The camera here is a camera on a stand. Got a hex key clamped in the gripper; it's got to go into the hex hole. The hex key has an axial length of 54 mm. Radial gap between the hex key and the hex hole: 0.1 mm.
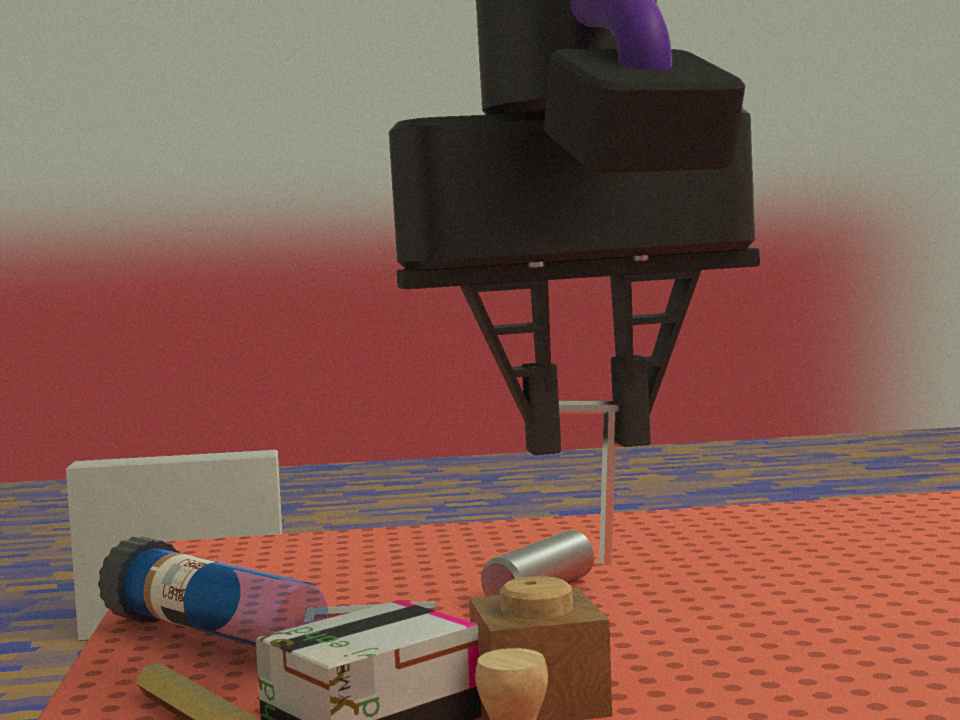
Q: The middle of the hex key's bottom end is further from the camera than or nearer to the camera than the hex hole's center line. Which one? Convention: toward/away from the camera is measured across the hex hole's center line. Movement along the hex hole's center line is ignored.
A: further
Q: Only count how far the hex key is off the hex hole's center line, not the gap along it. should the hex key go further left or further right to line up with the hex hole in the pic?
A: further left
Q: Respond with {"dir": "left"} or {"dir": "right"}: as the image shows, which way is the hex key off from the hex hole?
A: {"dir": "right"}
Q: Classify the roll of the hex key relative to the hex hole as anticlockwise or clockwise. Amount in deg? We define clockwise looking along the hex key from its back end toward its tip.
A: Unclear from this view: somewhere between 29.0° clockwise and 7.0° anticlockwise. I'd look again from closer, or from another side.
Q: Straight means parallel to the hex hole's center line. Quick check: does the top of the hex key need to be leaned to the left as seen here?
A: Yes.
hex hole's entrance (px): (530, 583)
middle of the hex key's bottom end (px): (605, 563)
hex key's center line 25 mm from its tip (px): (607, 489)
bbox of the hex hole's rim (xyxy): [523, 581, 536, 584]
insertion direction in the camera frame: [0.04, 0.99, 0.09]
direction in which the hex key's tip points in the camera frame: [-0.02, 1.00, 0.09]
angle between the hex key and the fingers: 4.6°
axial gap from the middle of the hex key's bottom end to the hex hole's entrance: 5.1 mm
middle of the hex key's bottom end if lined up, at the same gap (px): (529, 567)
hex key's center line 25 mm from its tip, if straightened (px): (603, 489)
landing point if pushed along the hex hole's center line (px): (606, 578)
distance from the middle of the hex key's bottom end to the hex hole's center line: 25.2 mm
